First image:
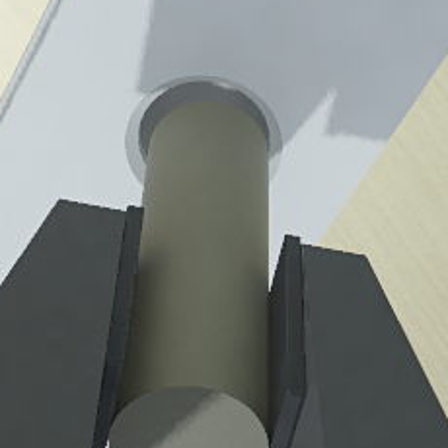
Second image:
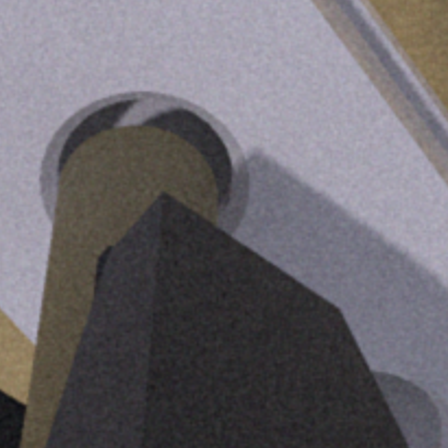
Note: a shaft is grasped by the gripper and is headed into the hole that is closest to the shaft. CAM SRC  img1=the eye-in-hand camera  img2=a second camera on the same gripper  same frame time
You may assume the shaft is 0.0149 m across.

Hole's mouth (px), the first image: [203, 146]
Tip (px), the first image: [208, 154]
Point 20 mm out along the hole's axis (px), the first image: [197, 234]
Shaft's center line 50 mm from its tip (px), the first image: [190, 418]
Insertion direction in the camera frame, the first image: [-0.02, -0.57, 0.82]
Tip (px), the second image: [137, 195]
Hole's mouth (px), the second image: [144, 185]
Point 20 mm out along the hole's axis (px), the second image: [137, 301]
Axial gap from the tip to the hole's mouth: 1 mm
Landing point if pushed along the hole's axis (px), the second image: [138, 189]
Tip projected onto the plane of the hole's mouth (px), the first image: [209, 149]
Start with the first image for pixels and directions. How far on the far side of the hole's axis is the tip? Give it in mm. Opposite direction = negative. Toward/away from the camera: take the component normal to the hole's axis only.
0
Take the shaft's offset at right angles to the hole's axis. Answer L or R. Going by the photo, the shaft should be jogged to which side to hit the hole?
L
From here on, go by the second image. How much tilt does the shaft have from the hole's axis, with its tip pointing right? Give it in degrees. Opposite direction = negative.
0
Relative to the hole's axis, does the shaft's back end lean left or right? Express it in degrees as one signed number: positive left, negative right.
0
